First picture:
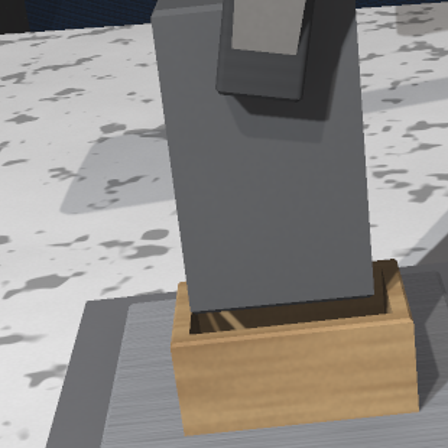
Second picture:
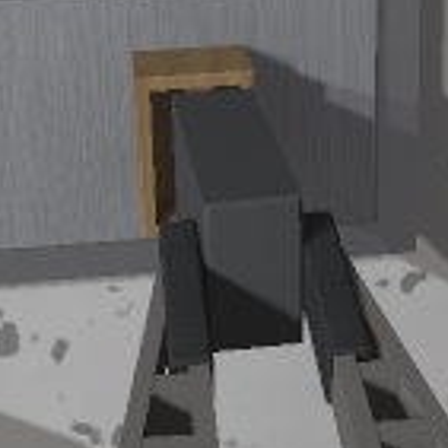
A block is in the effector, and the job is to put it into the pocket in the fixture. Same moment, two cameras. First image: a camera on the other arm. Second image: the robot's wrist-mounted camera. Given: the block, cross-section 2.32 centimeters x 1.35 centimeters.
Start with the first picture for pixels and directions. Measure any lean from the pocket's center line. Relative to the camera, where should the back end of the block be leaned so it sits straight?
Toward the camera

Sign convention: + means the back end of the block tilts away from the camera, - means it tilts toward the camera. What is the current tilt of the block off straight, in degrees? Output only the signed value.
+2

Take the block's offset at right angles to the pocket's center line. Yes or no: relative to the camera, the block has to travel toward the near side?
Yes

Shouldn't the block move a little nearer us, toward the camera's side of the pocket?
Yes

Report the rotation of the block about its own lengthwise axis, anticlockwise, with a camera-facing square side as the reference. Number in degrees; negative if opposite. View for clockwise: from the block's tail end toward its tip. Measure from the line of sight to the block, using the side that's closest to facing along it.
-1

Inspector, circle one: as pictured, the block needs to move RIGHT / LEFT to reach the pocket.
Right

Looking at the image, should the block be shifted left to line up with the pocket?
No
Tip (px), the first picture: (281, 288)
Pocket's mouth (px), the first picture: (288, 298)
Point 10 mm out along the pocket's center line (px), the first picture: (280, 225)
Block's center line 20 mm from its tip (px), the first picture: (266, 137)
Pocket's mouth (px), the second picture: (198, 156)
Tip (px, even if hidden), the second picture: (212, 152)
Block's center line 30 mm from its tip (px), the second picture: (245, 248)
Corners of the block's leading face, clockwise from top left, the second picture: (174, 95), (246, 89), (249, 206), (179, 212)
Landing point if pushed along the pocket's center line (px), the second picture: (212, 150)
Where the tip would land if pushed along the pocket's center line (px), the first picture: (281, 291)
